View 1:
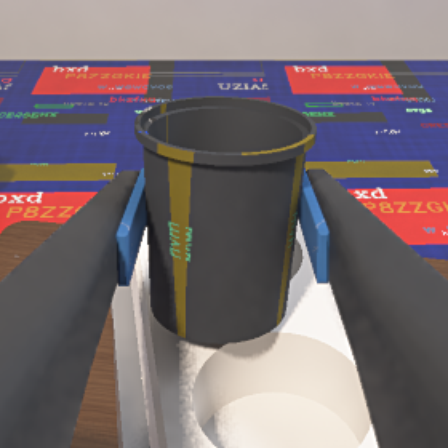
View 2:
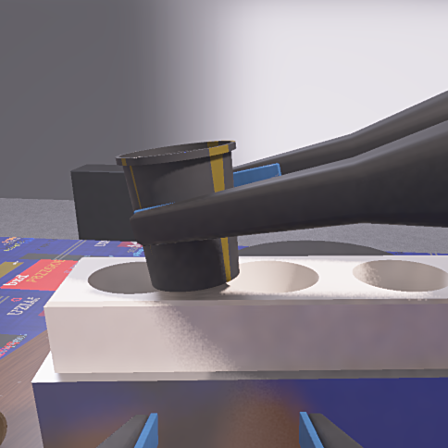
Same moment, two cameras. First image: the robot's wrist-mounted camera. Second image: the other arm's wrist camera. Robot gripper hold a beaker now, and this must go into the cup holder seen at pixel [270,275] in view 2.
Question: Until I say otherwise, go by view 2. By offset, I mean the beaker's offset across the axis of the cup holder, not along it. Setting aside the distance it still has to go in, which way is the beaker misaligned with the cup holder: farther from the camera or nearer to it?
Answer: Nearer
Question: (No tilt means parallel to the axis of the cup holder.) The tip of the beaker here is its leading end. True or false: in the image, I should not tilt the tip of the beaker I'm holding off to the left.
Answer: False
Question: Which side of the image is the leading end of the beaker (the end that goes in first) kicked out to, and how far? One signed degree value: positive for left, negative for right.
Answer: -7°
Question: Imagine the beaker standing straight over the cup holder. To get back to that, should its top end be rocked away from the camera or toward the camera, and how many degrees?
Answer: Toward the camera, 3 degrees.
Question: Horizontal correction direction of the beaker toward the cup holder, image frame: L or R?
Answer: R
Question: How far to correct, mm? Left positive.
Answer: -24.5 mm
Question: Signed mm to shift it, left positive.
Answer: -24.5 mm
